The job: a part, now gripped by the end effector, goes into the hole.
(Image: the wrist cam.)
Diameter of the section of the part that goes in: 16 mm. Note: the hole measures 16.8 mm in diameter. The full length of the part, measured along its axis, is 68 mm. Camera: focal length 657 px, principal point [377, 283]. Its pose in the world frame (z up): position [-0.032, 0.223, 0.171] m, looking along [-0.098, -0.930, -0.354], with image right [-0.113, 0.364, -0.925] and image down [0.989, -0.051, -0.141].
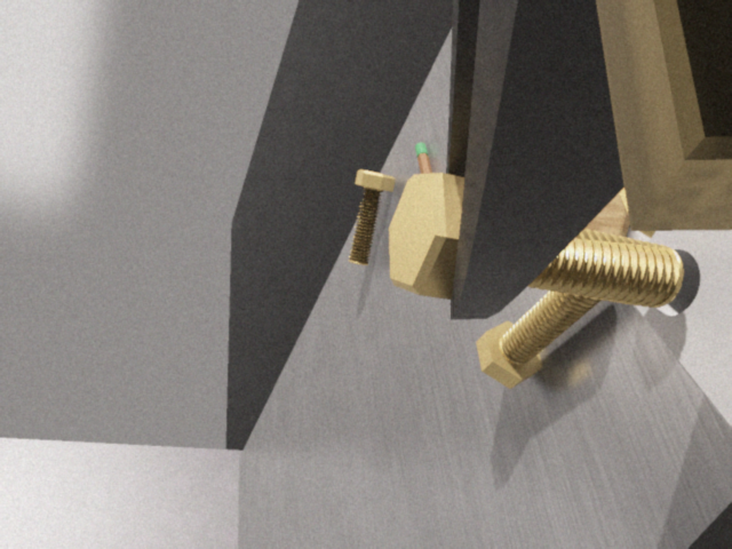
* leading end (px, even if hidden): [659, 277]
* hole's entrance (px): [672, 282]
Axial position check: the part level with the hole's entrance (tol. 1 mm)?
no
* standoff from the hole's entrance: 5 mm
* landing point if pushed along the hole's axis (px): [676, 280]
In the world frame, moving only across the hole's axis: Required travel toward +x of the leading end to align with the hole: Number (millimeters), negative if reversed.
0
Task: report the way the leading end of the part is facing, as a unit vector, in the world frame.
[0.00, 0.00, -1.00]
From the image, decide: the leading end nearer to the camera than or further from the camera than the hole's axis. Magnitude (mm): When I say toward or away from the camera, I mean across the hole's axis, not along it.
nearer, 1 mm
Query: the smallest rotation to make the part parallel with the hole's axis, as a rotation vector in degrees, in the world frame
[0, 0, 0]
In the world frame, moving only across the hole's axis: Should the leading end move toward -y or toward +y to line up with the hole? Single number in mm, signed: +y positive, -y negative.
-1
